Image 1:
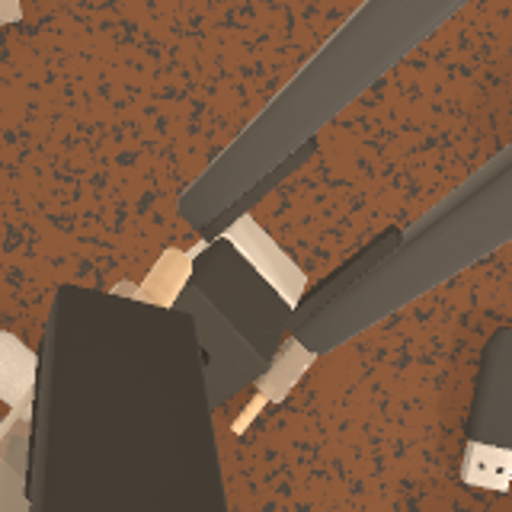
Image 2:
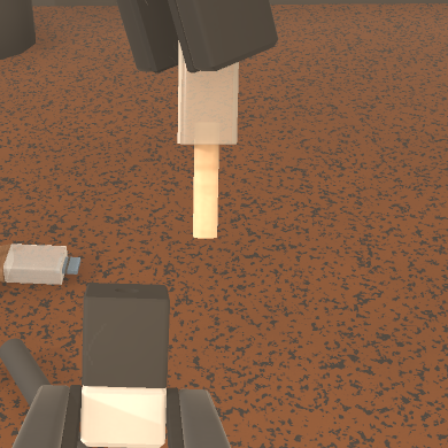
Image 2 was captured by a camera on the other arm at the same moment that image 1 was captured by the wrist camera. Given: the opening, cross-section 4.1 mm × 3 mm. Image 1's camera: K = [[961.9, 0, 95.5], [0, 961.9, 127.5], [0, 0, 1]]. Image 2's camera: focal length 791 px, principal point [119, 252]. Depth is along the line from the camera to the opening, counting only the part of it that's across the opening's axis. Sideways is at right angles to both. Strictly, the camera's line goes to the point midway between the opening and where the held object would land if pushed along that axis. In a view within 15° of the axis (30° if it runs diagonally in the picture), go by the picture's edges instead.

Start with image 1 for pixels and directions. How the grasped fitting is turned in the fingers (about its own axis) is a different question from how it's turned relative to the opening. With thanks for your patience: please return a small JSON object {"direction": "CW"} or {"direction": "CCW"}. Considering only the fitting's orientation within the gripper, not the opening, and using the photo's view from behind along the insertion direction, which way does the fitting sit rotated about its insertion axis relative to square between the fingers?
{"direction": "CW"}

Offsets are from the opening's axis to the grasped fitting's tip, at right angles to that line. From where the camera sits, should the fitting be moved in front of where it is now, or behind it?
behind
